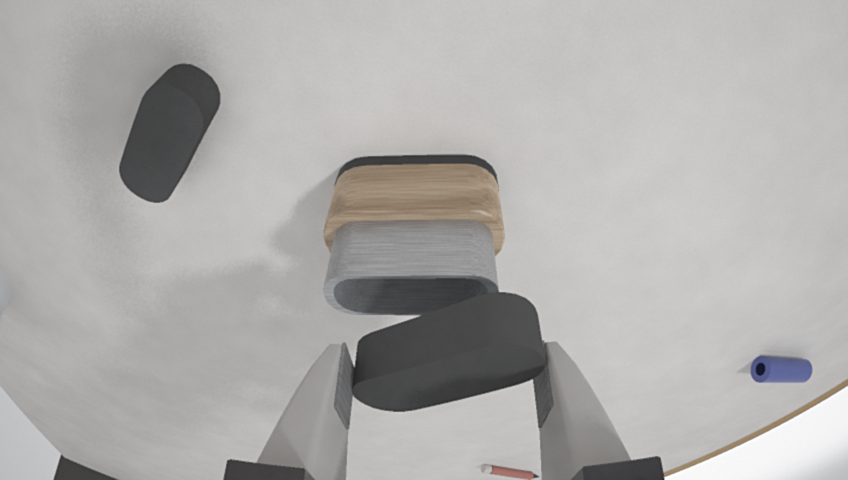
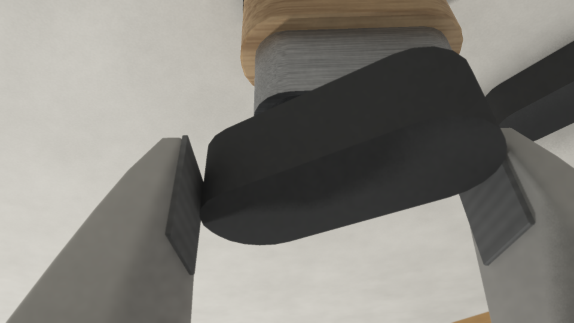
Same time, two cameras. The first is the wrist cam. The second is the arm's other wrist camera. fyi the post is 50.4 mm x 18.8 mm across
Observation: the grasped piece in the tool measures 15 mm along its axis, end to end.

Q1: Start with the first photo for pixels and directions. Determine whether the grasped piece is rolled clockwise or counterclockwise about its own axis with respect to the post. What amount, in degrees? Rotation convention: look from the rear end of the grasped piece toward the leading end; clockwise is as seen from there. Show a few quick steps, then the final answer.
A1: Across its leading end, its midline runs from (366, 358) to (533, 304)
Matched to the post, that would run from (347, 334) to (538, 332)
So it's rolled about 30° counterclockwise
=> counterclockwise, 30°
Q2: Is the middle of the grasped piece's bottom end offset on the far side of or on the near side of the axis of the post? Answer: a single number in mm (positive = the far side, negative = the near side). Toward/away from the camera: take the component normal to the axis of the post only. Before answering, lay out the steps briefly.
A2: The first photo: leading end at (443, 335), post at (410, 296)
The second photo: leading end at (329, 130), post at (363, 119)
Let g be the gap along the axis, d the offset away from the first photo's camera, and s the offset to the right in the first photo
s ≈ 9.6 mm
In the first photo it looks 10.4 mm out along the axis: 0.8 g + 0.6 d - 0.03 s = 10.4
In the second photo it looks 0.6 mm out along the axis: 0.75 g - 0.63 d - 0.22 s = 0.6
Solving: g = 8.8 mm, d = 6.1 mm
=> 6.1
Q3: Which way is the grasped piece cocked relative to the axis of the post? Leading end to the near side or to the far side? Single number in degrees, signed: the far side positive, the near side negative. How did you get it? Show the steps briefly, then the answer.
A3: If it were straight, the grasped piece would be seen about 58° from end-on
It's seen about 58° from end-on
Its rear end leans 58 - 58 = 0°
=> 0
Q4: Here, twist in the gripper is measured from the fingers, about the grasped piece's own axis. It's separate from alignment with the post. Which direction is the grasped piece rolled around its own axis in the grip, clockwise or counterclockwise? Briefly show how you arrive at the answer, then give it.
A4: Across its leading end, its midline runs from (366, 358) to (533, 304)
Square in the fingers, that would run from (347, 334) to (538, 332)
So it's rolled about 30° counterclockwise
=> counterclockwise
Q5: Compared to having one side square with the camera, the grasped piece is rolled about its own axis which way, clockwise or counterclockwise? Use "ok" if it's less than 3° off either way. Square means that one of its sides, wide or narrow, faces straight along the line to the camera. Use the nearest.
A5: counterclockwise
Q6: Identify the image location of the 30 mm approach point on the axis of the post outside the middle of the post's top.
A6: (405, 393)
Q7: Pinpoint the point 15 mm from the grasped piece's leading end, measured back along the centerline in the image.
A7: (443, 382)
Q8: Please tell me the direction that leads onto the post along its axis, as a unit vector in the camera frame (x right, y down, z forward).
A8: [0.02, -0.72, 0.69]
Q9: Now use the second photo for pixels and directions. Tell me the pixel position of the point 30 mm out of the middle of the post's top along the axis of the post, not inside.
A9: (389, 239)
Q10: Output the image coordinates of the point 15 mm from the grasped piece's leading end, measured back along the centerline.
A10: (337, 193)
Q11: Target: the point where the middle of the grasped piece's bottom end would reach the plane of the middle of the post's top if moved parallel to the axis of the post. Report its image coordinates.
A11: (325, 99)
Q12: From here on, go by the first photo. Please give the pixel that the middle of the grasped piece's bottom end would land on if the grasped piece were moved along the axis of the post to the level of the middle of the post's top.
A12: (443, 309)
